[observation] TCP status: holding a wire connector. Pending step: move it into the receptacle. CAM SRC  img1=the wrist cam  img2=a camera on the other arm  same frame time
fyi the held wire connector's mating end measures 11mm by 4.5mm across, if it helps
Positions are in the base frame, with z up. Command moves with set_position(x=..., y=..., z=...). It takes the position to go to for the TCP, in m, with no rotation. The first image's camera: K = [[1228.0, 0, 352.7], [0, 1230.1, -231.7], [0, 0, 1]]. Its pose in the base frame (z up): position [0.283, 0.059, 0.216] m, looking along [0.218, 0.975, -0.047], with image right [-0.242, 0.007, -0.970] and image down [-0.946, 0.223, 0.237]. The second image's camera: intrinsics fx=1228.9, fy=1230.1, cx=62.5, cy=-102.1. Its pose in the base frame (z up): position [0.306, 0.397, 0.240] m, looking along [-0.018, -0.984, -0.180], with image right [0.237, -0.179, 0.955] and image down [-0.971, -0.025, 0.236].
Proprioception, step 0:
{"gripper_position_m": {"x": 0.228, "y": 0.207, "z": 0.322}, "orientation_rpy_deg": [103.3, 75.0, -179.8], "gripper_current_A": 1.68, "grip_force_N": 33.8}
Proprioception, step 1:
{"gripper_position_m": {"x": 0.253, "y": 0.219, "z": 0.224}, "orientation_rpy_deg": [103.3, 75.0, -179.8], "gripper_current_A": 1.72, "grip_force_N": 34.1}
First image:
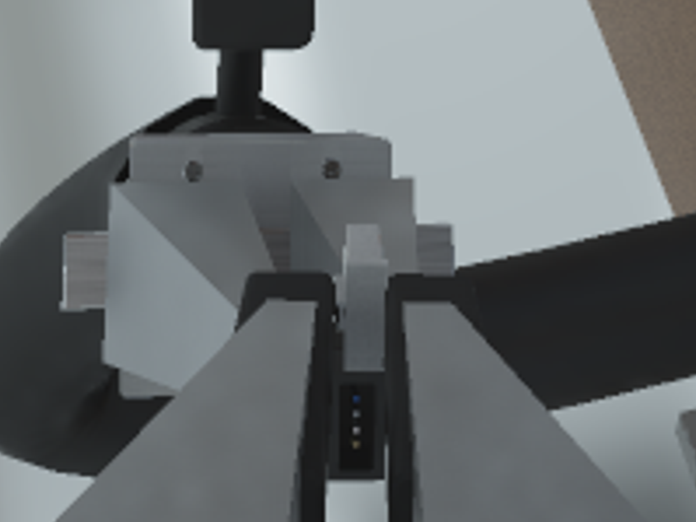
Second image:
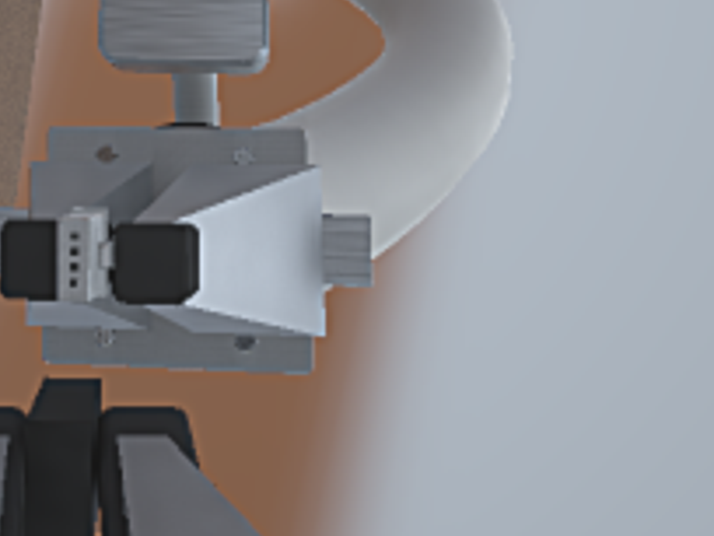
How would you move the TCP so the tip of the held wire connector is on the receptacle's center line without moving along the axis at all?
set_position(x=0.232, y=0.222, z=0.230)
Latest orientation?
[103.3, 75.0, -179.8]
